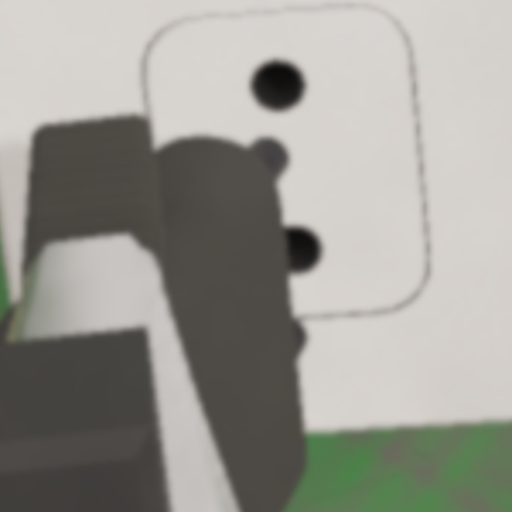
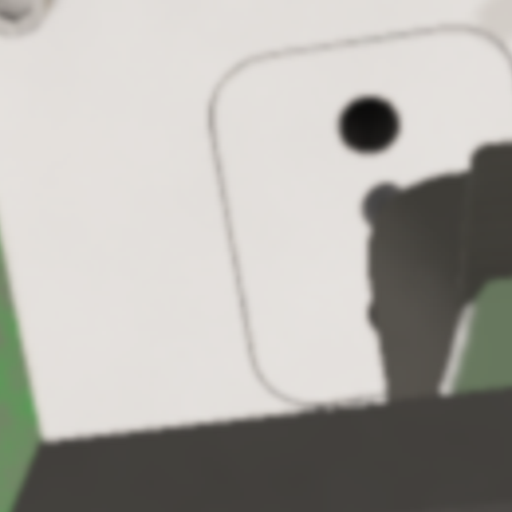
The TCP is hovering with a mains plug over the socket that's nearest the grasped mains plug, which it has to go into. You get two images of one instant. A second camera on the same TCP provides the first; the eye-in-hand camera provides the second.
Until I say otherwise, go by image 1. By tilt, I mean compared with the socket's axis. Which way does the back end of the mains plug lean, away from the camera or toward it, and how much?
Away from the camera, 2 degrees.
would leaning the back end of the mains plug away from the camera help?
no
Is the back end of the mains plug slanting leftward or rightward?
It slants leftward.
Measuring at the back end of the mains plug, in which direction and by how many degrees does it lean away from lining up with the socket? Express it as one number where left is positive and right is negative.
+15°
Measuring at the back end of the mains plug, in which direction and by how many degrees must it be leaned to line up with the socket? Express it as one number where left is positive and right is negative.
-15°
